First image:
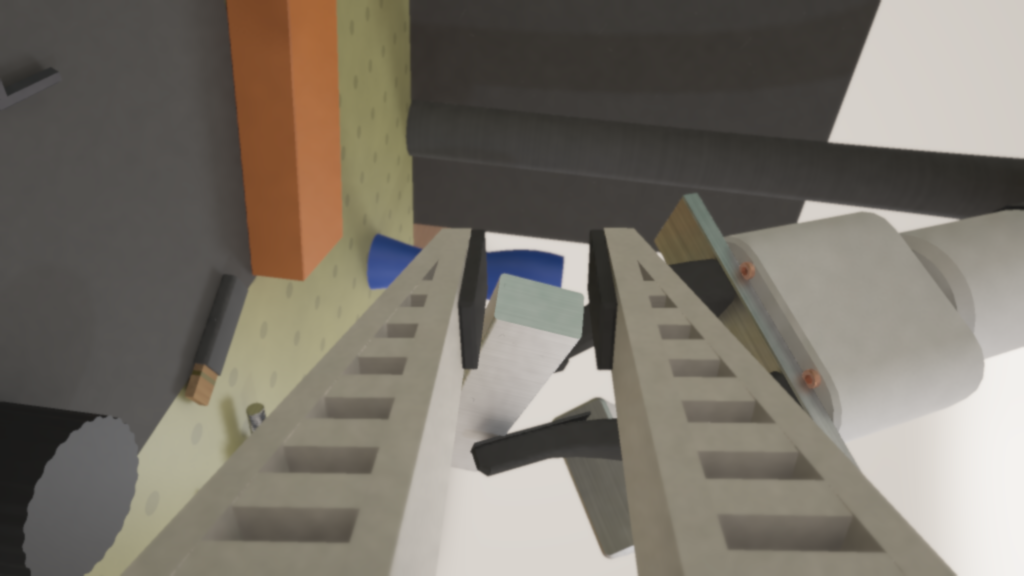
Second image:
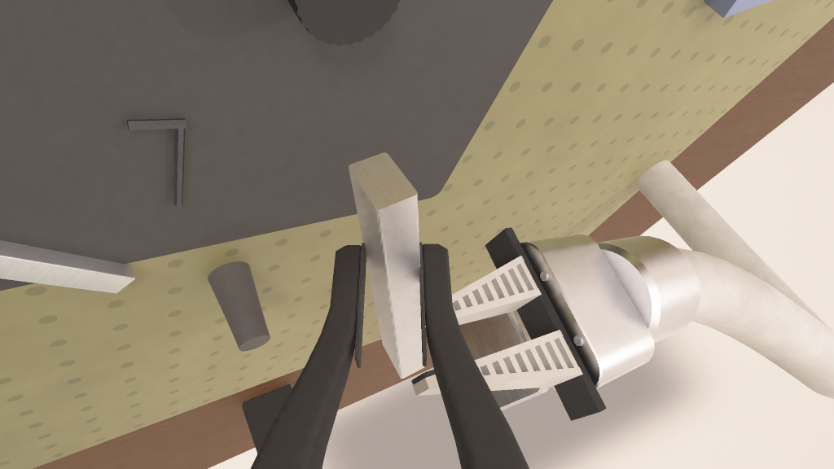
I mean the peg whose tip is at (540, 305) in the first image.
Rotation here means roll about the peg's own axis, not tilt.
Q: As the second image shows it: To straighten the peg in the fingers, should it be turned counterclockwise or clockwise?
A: Clockwise
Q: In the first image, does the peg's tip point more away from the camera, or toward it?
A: Toward
